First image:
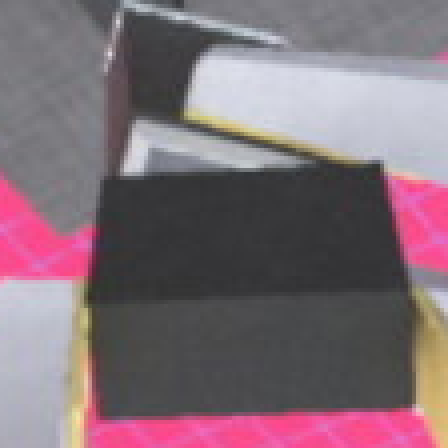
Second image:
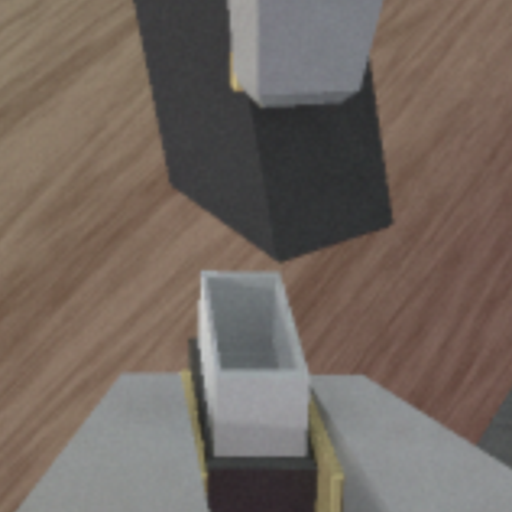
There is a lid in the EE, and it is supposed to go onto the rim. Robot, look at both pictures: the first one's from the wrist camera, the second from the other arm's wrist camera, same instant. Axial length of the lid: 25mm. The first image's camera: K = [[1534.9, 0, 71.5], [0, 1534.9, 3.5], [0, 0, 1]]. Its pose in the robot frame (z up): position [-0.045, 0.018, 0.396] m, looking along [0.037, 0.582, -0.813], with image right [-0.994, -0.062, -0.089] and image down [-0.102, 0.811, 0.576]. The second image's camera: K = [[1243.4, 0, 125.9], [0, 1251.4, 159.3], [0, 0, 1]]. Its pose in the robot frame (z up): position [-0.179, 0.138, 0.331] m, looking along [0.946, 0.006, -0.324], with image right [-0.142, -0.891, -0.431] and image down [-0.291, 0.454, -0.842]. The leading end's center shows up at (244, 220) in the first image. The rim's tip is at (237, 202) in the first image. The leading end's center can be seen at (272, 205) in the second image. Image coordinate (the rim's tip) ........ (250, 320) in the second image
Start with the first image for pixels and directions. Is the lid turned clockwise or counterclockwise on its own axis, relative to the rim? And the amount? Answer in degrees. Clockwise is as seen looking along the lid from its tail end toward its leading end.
counterclockwise, 19°
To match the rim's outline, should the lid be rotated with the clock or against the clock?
with
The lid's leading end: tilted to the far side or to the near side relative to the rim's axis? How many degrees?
near side, 10°
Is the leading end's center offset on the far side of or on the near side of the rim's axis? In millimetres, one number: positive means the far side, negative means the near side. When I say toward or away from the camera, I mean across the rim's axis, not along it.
-2.0
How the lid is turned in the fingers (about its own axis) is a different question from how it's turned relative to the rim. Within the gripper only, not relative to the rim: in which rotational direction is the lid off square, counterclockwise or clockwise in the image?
Counterclockwise
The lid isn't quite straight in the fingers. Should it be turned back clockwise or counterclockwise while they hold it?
It should be turned back clockwise, 7 degrees.
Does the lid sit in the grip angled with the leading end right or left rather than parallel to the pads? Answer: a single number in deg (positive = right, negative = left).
3
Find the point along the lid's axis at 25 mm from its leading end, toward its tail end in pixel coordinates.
(250, 356)
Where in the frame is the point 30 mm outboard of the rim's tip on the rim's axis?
(264, 296)
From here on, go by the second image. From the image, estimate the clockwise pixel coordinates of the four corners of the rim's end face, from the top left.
(200, 271), (279, 271), (310, 378), (216, 377)
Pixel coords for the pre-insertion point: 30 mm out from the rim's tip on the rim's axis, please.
(262, 44)
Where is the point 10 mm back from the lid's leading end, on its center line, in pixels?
(256, 114)
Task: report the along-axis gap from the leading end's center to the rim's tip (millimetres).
12.7 mm
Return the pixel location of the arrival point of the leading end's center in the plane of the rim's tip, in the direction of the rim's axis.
(266, 316)
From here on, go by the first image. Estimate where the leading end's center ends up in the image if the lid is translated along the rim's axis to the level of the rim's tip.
(234, 185)
